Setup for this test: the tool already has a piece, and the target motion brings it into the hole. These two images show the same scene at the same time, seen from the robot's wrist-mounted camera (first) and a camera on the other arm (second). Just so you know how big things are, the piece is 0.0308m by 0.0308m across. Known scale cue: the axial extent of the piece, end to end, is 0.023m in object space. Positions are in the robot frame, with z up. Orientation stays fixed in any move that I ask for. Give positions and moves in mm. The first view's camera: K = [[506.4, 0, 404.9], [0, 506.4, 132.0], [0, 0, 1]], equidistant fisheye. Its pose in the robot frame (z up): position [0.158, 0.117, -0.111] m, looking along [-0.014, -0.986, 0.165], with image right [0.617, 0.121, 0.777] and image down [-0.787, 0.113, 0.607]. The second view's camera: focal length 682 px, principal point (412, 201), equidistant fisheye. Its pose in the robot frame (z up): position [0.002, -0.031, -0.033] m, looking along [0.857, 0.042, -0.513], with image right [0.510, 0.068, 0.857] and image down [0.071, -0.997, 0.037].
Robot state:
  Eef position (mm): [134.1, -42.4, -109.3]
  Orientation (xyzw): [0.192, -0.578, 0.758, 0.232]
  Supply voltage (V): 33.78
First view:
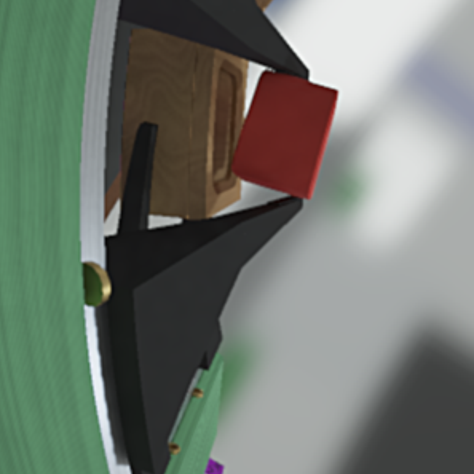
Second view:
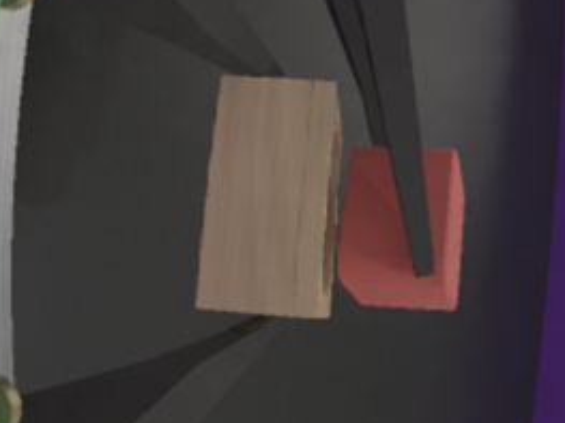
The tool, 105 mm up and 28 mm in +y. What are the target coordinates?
[134.1, -14.4, -4.3]
